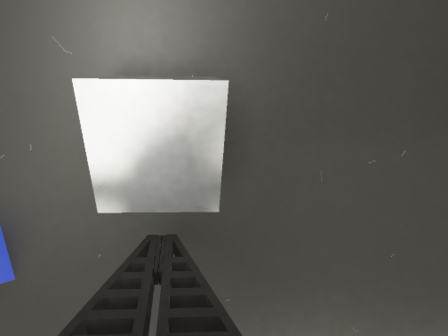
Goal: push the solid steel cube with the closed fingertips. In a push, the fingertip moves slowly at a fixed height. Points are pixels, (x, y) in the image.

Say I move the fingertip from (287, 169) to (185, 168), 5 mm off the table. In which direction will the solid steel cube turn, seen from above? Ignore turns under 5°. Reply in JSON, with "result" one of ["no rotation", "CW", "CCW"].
{"result": "CW"}
